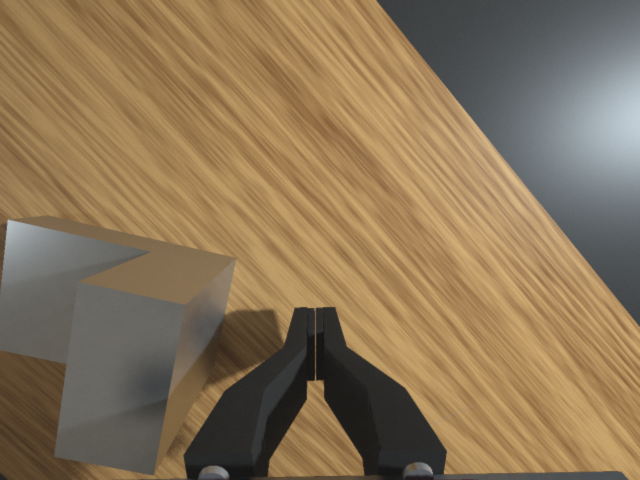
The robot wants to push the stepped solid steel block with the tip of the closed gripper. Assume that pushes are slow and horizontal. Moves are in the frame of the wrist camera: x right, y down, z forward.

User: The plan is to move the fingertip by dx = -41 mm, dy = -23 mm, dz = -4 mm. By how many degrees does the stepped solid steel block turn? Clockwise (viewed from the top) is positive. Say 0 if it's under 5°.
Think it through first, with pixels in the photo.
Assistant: The push goes from [315, 330] to [195, 265].
In the photo, it goes mostly left.
The center of mass is at [133, 318]. Projected to the push's height, it's at [141, 312].
The push's line passes above the center of mass.
Pushing left, above the center of mass, turns it counterclockwise.
Answer: -11

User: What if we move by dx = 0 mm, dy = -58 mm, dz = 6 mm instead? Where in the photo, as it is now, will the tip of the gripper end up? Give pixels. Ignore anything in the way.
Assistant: [315, 170]

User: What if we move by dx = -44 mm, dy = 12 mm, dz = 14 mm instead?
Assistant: [203, 353]
